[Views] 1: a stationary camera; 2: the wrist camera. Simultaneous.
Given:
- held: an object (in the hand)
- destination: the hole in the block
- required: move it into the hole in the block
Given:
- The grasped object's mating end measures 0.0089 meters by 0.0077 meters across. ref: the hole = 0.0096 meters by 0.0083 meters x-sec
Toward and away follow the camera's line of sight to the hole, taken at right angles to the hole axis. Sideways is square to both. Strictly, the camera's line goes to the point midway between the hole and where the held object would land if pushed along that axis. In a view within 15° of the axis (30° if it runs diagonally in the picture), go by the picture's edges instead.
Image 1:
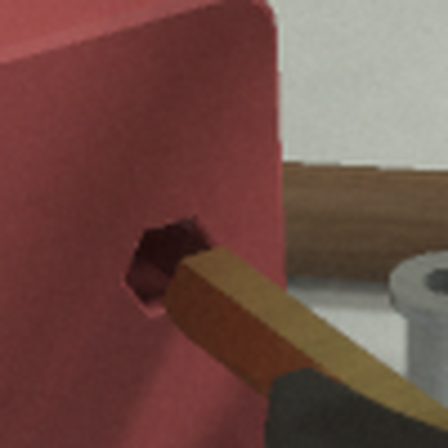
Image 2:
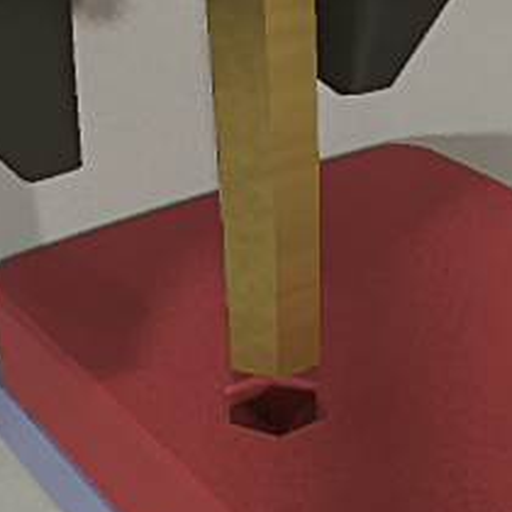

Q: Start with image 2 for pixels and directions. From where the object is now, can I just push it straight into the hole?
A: Yes. It's lined up and straight, so guide it straight in.
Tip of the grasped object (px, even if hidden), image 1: (200, 288)
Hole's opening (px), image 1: (171, 266)
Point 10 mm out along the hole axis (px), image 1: (230, 311)
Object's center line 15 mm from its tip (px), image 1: (292, 357)
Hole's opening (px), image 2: (273, 402)
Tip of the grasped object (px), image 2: (273, 357)
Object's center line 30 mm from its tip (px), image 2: (260, 26)
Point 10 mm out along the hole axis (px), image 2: (272, 308)
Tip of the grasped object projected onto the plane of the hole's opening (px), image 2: (273, 402)
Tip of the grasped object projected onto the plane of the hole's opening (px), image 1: (171, 266)
